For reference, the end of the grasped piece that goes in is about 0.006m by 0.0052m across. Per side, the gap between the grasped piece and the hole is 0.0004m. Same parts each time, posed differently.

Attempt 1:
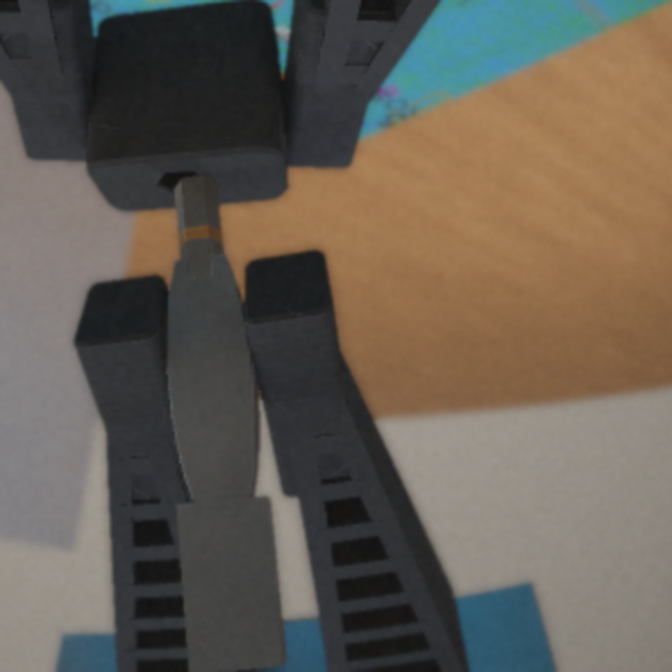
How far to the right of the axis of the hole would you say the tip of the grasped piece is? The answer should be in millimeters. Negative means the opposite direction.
1.8
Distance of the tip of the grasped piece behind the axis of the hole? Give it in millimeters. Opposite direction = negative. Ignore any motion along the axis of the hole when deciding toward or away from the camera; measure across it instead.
-0.3
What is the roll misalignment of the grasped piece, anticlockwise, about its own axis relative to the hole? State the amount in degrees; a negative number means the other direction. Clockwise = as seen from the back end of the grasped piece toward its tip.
0
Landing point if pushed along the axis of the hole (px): (195, 181)

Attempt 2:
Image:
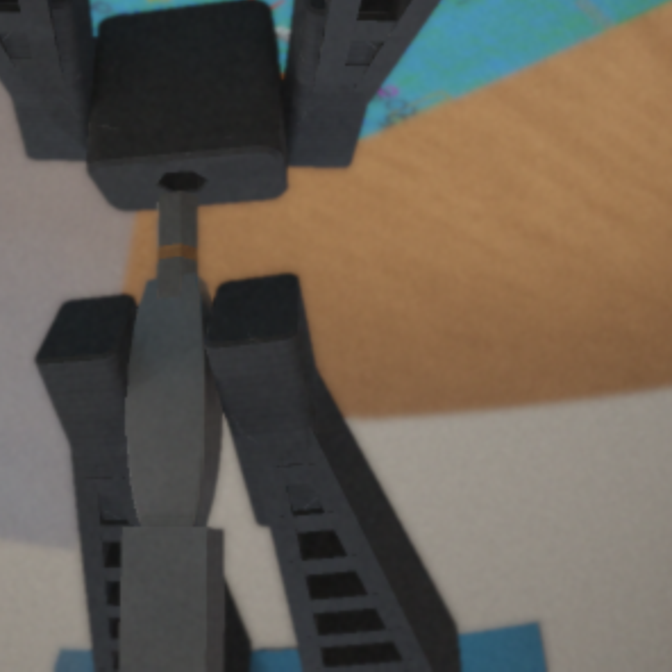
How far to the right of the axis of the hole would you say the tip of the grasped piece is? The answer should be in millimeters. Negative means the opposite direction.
-0.6
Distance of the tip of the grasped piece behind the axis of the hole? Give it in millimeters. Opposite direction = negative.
-2.0
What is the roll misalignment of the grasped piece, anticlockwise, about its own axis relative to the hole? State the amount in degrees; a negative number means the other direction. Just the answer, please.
11
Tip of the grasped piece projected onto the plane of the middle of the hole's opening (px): (178, 176)

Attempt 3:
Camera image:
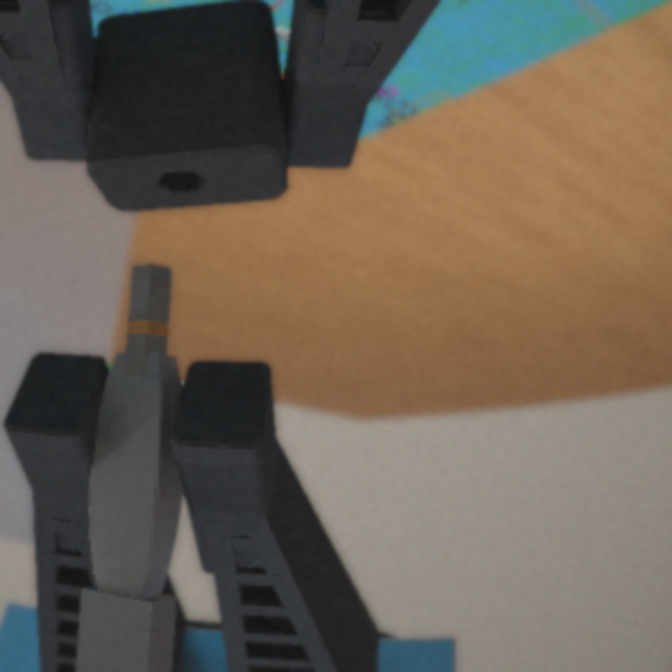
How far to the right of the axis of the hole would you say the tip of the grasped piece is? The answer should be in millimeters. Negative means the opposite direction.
-3.8
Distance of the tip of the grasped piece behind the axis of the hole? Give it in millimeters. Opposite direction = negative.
0.6
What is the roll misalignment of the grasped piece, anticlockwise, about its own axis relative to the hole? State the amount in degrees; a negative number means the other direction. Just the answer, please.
19
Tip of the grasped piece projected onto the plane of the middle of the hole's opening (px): (154, 184)

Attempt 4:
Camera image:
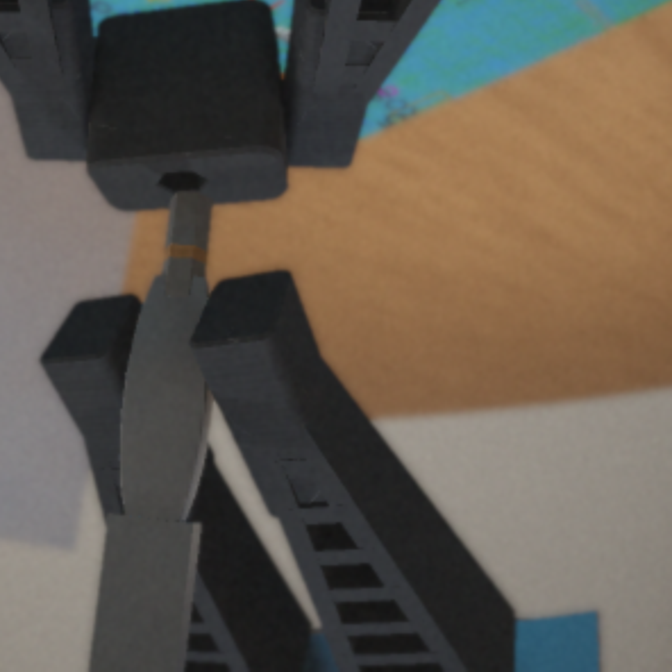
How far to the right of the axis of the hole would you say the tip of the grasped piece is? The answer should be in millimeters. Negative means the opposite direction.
1.3
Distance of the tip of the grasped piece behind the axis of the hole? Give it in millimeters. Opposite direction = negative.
-0.2
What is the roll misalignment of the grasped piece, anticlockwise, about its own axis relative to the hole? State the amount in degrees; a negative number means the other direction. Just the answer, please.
-1
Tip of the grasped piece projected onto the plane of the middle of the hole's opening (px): (191, 182)

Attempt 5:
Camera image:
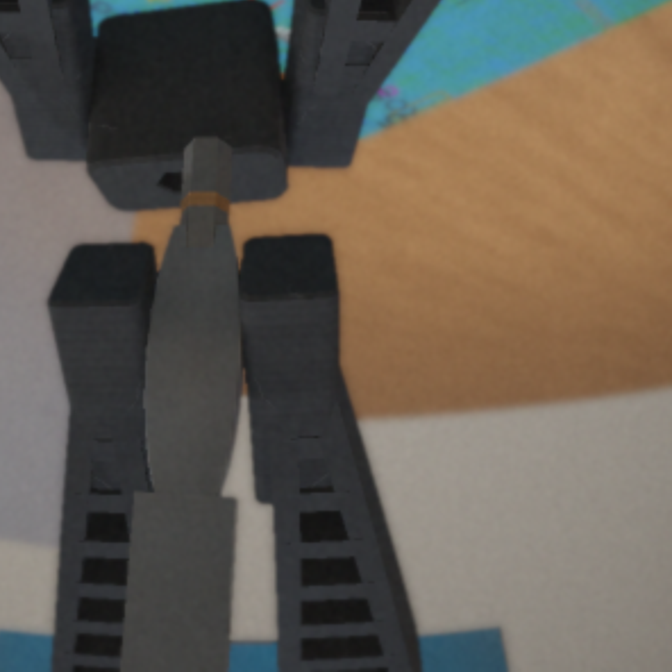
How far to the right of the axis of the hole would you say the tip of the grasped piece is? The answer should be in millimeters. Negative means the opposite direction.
3.4
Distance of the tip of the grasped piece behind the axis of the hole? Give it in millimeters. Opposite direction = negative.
-10.6
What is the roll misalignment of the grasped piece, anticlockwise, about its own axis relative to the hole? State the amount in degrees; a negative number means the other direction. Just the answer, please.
-4
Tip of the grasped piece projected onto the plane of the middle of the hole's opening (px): (208, 145)

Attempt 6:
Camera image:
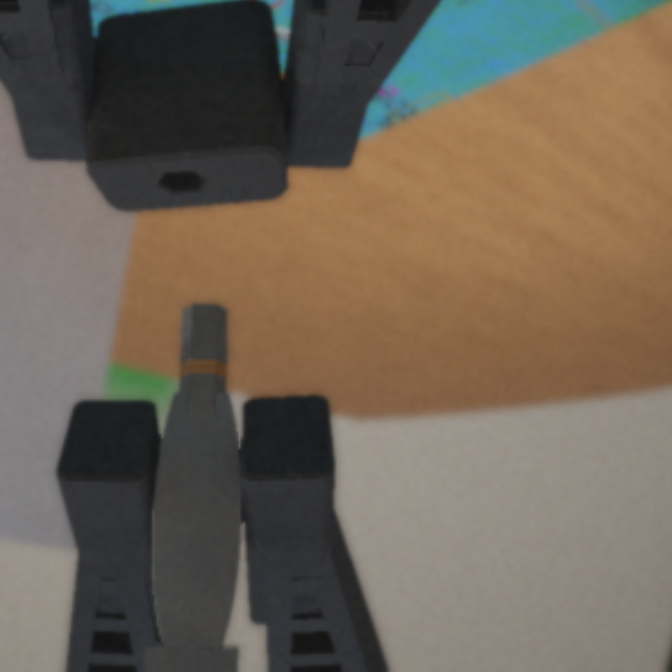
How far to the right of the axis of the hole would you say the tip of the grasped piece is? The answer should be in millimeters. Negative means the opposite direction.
3.0
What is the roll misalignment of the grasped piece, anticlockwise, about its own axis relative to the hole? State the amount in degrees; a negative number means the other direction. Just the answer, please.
-8
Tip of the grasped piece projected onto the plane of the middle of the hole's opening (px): (204, 182)

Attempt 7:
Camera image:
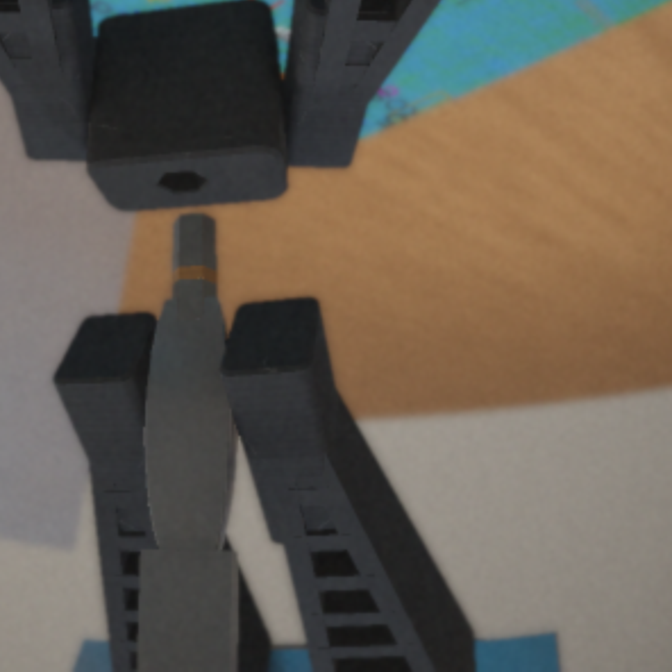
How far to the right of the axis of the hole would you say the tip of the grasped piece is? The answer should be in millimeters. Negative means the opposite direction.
1.7
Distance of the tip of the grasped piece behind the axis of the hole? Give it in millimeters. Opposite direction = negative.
-1.4
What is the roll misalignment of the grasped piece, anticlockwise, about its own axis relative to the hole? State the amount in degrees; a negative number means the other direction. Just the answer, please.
0
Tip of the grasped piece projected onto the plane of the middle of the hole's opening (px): (194, 178)

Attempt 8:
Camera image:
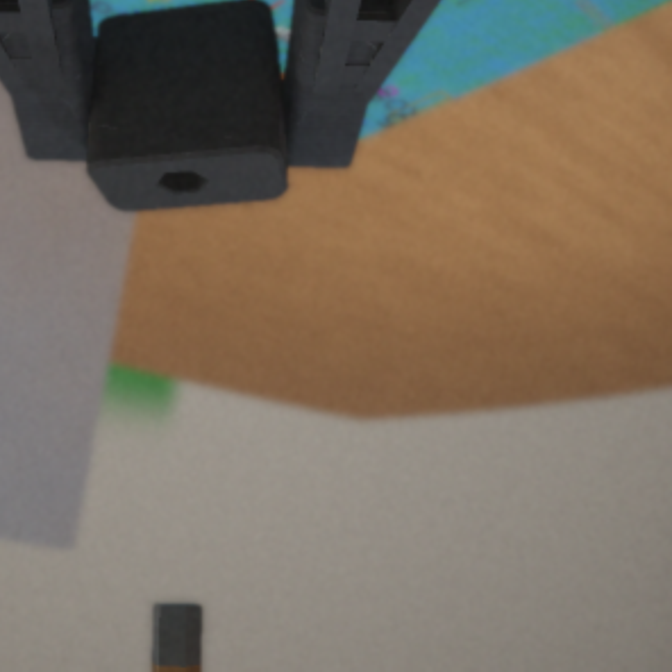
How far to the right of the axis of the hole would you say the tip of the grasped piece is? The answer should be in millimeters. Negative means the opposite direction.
0.0
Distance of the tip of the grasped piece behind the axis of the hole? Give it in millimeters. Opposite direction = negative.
0.0
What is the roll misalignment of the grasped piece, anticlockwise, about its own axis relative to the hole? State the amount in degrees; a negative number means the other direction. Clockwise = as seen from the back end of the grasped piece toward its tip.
0
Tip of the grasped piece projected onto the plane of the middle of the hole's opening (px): (182, 182)
